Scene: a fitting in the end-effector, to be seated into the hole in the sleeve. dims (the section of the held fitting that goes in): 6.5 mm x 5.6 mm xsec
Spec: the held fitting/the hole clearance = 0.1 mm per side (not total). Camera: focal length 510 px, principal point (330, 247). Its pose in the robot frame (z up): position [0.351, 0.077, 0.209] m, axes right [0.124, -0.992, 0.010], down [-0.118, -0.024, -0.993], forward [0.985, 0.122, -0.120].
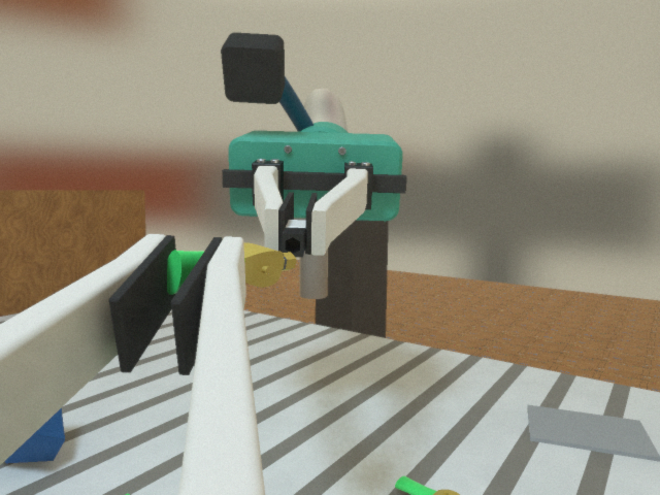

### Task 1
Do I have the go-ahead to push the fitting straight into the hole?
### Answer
No. Tilt the fitting's tail end 32.6 deg to the right and 2.8 deg away from the viewer, pivoting on its tip. Roll it 5.7 deg anticlockwise, as seen from its tail end. Shift the fitting 0.9 mm to the left and 1.7 mm away from the viewer. Then push it straight in.
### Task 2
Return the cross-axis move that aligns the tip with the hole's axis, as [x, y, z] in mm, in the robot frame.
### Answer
[0.1, 1.4, -1.3]
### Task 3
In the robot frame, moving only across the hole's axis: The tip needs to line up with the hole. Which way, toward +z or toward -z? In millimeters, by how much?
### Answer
-z, 1.3 mm
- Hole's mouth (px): (292, 245)
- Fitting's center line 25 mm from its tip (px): (241, 265)
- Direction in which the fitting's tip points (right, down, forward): [0.52, -0.03, 0.85]
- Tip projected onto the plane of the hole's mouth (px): (296, 242)
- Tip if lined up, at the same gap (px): (285, 264)
